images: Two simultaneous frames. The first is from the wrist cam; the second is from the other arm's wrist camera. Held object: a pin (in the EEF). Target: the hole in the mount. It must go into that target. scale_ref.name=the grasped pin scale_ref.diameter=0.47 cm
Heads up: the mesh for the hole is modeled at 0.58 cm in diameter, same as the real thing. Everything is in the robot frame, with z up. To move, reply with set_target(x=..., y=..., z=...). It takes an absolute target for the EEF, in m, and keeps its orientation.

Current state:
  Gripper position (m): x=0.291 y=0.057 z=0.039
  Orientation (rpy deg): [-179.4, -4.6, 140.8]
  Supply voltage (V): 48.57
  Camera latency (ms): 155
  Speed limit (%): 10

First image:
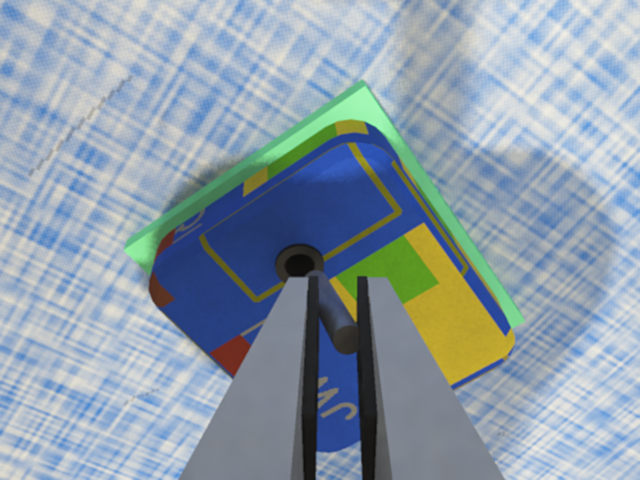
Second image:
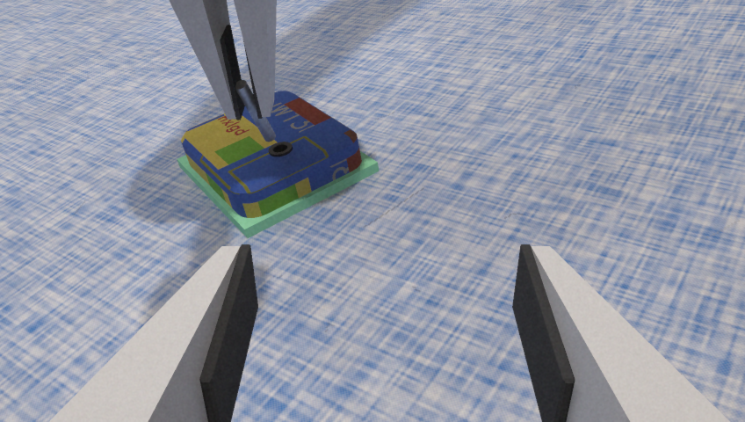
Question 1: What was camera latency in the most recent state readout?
155 ms
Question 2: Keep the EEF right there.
set_target(x=0.291, y=0.057, z=0.039)
